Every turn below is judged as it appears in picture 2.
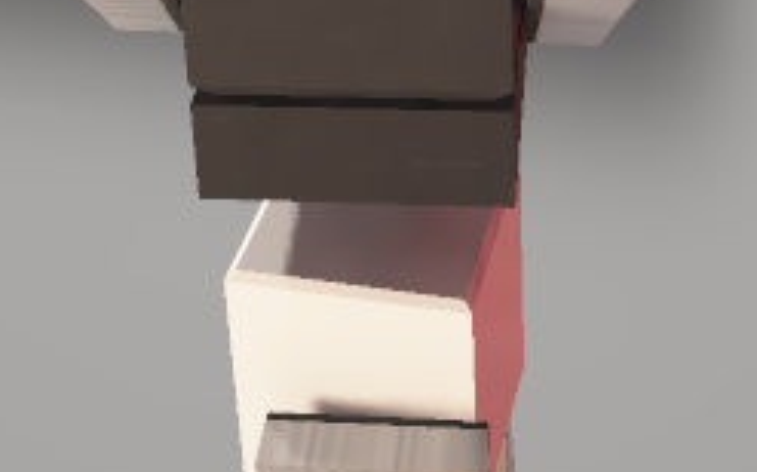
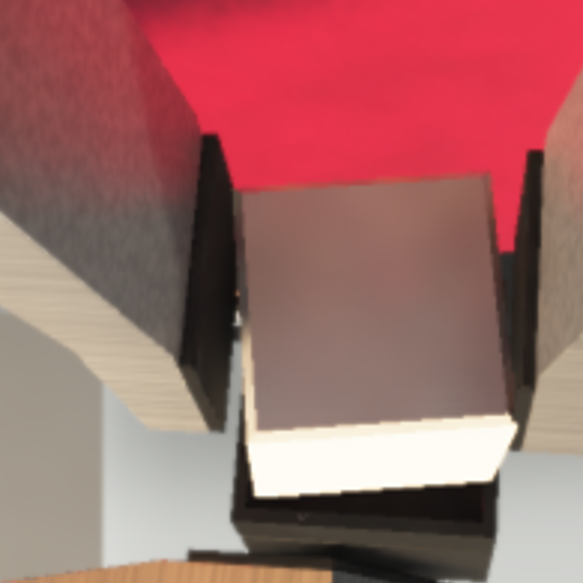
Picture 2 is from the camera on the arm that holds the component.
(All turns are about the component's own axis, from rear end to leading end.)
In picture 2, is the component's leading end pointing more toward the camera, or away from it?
Away
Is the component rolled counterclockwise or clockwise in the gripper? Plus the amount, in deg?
8° counterclockwise
